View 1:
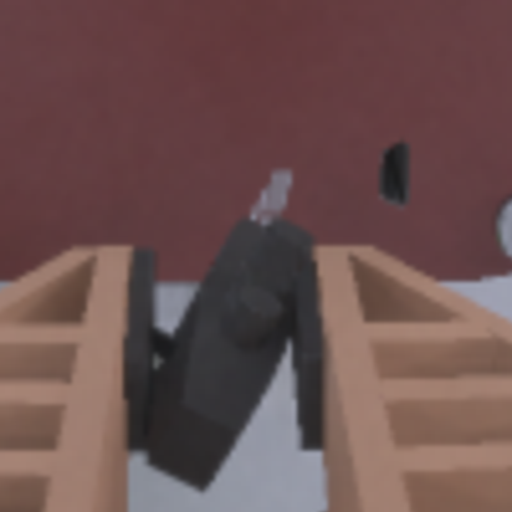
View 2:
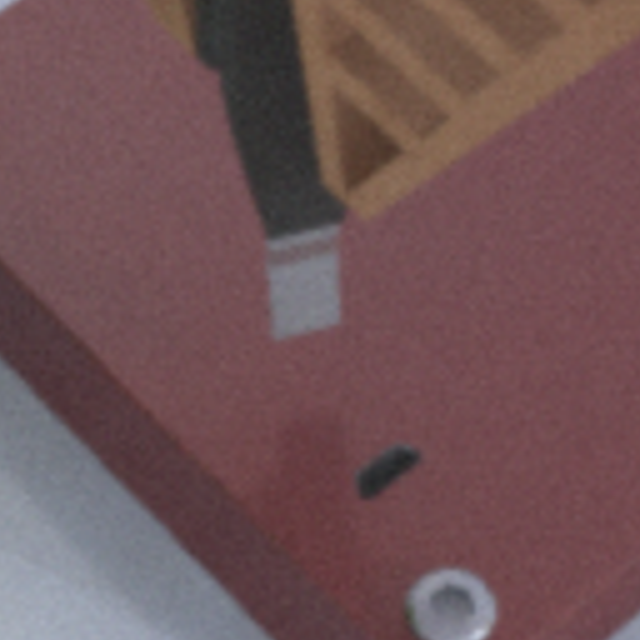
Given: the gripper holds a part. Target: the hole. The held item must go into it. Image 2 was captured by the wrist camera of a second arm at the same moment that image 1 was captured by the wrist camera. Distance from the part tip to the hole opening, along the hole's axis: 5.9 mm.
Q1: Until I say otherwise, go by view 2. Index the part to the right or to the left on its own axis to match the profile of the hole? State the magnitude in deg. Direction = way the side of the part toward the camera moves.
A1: right, 27°
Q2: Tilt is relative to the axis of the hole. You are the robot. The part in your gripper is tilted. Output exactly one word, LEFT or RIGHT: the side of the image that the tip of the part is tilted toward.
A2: RIGHT
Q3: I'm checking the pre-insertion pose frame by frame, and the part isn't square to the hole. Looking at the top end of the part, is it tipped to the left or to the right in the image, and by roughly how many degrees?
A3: To the left, about 7°
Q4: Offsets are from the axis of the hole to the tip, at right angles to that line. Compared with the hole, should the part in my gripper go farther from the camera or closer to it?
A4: It should go closer to the camera.
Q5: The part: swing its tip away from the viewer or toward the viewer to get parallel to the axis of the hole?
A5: away
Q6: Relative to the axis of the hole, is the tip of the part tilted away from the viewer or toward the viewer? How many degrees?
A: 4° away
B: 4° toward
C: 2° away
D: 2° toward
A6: B
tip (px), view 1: [272, 193]
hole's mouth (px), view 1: [394, 174]
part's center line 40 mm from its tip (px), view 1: [193, 447]
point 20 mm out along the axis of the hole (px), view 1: [418, 272]
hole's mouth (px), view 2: [385, 469]
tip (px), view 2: [304, 324]
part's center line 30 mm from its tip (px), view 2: [287, 9]
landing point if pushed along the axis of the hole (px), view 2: [298, 369]
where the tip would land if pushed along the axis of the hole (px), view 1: [271, 166]
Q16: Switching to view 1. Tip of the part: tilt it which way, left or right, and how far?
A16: 8° to the left
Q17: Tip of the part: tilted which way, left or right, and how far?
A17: 8° to the right
